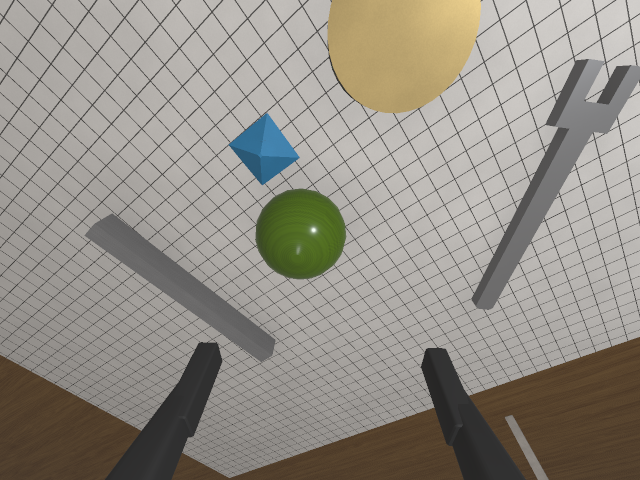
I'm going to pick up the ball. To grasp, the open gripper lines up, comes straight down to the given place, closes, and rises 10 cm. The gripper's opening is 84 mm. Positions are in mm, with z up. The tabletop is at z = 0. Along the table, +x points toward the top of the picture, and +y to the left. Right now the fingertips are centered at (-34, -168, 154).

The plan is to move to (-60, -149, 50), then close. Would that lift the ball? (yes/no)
no

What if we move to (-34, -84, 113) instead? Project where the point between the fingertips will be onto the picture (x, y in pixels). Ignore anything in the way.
(170, 288)

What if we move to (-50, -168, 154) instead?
(321, 379)

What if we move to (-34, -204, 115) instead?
(390, 295)
